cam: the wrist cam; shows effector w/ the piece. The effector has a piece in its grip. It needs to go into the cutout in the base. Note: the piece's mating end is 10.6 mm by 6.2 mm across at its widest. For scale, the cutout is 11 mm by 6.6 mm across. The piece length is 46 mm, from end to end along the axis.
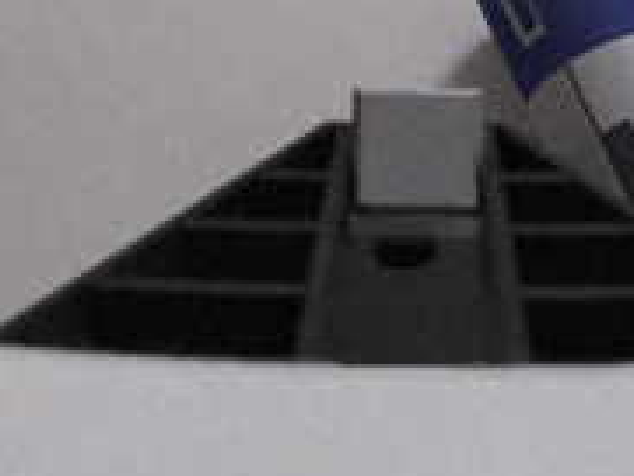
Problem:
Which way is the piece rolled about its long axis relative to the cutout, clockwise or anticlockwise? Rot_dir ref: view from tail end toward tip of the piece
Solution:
clockwise
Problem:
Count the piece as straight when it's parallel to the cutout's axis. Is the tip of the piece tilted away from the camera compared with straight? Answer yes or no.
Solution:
yes
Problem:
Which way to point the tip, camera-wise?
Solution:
Toward the camera.
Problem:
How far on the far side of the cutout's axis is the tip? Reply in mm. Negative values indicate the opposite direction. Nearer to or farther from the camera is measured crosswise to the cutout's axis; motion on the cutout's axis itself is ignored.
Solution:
-0.2
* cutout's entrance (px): (404, 250)
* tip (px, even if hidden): (405, 226)
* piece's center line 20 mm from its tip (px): (410, 198)
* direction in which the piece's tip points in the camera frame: [-0.01, 0.33, 0.94]
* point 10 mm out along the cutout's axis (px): (405, 233)
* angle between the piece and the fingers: 40°
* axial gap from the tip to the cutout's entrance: 14.6 mm
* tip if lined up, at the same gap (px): (405, 225)
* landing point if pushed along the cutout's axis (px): (405, 251)
